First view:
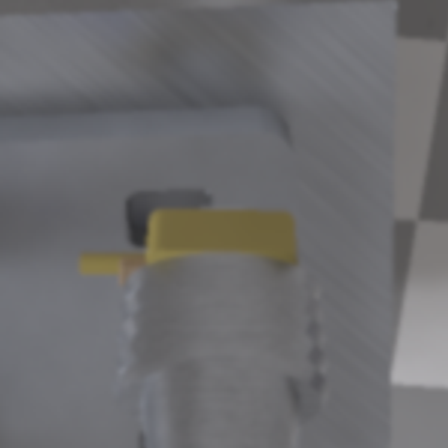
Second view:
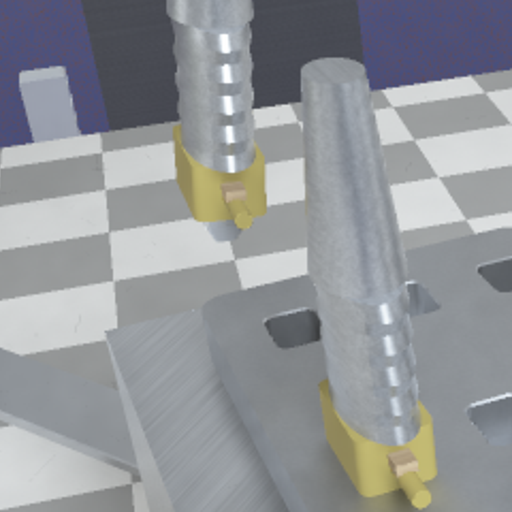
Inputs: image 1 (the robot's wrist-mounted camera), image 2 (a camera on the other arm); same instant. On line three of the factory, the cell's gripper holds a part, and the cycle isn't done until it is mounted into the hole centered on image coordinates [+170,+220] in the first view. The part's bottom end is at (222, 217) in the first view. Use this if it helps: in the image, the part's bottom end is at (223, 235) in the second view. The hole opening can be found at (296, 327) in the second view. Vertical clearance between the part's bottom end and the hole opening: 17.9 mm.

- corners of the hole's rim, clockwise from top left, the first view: (126, 194), (210, 190), (212, 246), (130, 250)
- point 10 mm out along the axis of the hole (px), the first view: (170, 250)
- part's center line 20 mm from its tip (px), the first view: (221, 299)
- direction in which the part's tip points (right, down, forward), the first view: [0.00, -0.44, 0.90]
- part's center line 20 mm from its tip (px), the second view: (217, 131)
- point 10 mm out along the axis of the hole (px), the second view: (289, 279)
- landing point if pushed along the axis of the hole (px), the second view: (238, 320)
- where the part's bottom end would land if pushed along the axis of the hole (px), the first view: (218, 166)
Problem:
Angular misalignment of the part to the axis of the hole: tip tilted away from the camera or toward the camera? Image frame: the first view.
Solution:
toward
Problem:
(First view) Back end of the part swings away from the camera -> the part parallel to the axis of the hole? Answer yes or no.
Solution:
no
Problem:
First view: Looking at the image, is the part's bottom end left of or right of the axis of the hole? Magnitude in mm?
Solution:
8.1 mm right
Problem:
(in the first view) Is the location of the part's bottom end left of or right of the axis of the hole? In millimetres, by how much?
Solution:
8.1 mm right
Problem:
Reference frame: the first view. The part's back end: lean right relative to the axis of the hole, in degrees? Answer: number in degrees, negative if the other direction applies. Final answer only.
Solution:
-2.8
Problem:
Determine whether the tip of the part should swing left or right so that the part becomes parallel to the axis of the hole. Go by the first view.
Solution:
left
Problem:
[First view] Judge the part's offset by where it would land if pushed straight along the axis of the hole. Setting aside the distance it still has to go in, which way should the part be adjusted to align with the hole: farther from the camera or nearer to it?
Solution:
Farther
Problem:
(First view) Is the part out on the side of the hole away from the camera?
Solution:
No
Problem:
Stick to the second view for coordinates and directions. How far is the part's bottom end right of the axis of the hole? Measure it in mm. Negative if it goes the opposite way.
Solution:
-10.6
